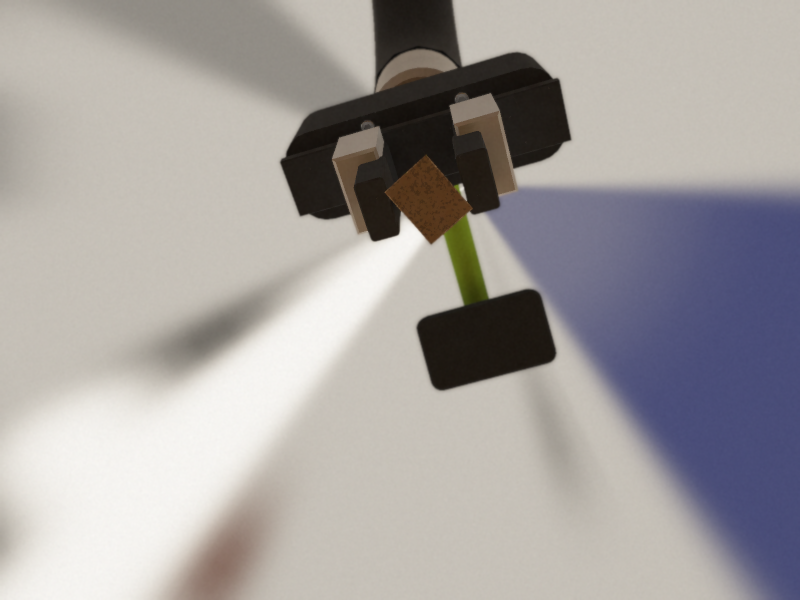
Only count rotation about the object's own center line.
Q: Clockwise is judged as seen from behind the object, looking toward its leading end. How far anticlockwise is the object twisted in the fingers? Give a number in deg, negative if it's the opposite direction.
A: -26
